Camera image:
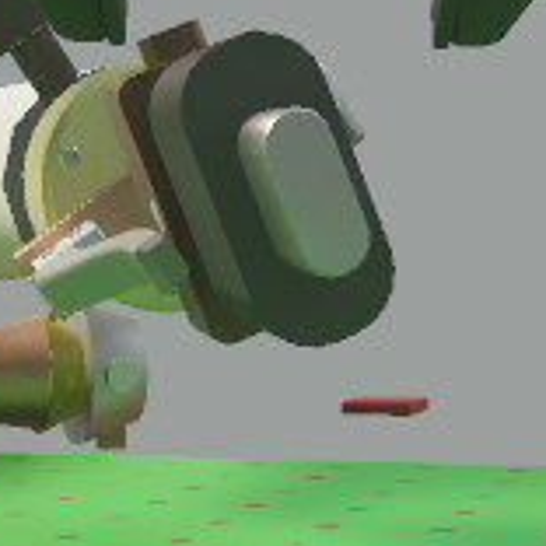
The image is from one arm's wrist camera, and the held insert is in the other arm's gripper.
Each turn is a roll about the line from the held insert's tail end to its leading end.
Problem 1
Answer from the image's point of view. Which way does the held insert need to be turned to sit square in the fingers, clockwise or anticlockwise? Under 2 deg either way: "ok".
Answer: Anticlockwise
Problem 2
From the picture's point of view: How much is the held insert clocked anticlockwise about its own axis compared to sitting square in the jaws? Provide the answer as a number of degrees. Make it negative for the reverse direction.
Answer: -14.9
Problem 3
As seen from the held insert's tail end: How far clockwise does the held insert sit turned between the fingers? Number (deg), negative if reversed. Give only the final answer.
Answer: -14.9
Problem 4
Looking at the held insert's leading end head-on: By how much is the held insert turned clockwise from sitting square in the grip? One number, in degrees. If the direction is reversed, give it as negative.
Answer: 14.9
